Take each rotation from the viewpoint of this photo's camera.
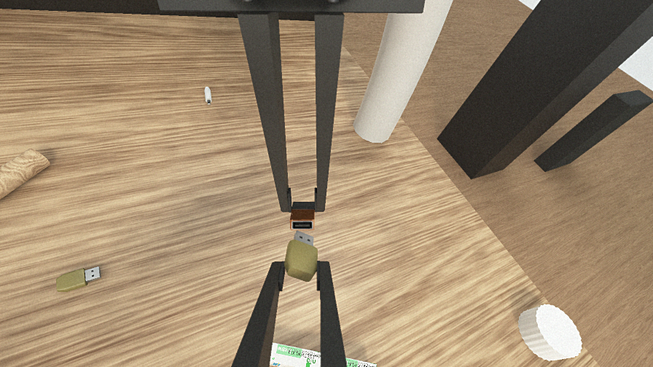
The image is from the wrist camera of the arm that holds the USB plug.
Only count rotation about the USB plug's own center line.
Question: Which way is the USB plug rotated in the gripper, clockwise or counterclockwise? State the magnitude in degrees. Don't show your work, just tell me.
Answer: clockwise, 25°
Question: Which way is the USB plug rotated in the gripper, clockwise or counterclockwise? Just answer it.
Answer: clockwise
